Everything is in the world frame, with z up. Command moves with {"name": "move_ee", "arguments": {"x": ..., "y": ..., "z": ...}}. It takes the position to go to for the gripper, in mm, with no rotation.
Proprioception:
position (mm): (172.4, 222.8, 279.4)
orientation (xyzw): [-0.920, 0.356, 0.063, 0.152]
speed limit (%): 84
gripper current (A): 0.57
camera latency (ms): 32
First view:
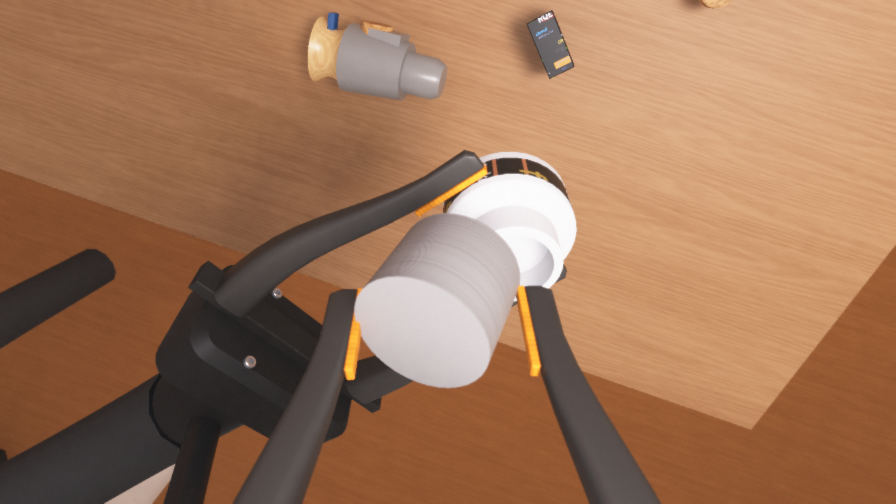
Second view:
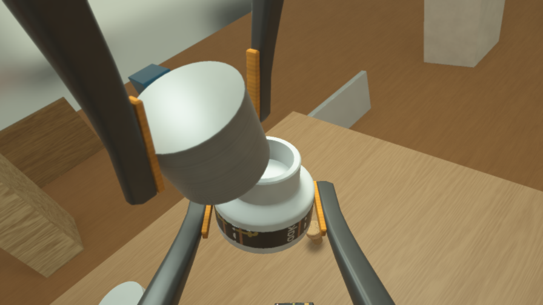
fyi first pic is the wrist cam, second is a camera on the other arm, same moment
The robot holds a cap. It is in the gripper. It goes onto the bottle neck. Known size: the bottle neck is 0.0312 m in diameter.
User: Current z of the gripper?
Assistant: 279.4

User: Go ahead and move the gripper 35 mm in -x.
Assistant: {"name": "move_ee", "arguments": {"x": 137.4, "y": 222.8, "z": 279.4}}
